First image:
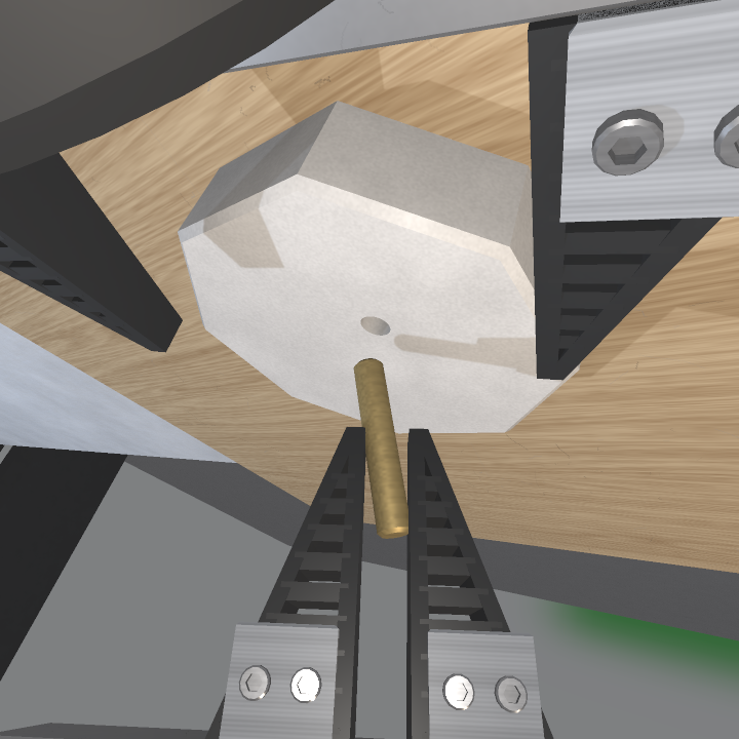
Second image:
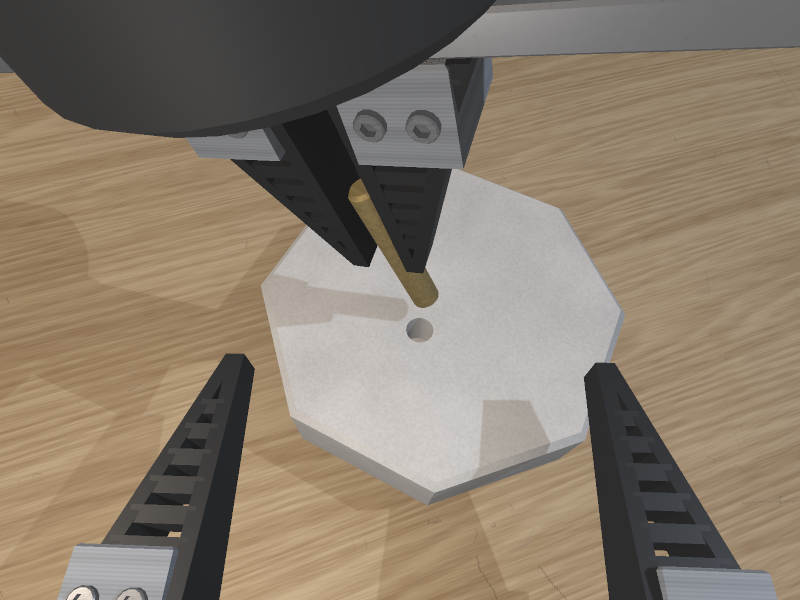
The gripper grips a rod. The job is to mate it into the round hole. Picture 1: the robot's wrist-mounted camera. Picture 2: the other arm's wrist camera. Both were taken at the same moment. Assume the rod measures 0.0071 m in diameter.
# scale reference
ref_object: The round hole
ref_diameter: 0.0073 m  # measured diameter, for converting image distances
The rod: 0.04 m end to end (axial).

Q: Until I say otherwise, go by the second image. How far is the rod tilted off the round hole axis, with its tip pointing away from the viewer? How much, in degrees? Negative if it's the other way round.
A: -5
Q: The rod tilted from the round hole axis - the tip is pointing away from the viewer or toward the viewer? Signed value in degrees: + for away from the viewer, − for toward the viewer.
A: -5
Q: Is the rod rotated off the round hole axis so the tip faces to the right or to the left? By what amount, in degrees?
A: Right, 24 degrees
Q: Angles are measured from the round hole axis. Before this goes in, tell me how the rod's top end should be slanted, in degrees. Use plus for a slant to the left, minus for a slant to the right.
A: -24°
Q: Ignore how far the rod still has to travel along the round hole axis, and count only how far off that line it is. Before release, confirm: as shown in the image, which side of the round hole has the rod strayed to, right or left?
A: Right
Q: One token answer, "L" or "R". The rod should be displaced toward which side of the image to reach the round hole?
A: L
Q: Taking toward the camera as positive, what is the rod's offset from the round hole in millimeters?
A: -5.9 mm
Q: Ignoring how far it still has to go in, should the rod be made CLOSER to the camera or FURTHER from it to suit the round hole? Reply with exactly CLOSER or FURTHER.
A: CLOSER
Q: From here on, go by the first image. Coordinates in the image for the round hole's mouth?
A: (375, 326)
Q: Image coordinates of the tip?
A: (367, 364)
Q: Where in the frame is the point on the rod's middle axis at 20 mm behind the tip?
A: (380, 442)
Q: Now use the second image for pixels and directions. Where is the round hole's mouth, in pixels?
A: (419, 330)
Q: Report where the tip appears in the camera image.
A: (426, 298)
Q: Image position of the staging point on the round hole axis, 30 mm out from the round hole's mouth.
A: (428, 269)
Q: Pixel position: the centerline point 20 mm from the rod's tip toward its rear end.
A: (398, 249)
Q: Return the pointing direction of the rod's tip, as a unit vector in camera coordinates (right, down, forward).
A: [0.37, 0.57, 0.73]
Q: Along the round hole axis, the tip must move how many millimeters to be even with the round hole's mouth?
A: 7.1 mm
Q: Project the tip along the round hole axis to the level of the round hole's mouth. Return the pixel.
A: (424, 311)
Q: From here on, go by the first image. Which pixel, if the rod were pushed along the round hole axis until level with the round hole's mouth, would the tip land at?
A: (376, 340)
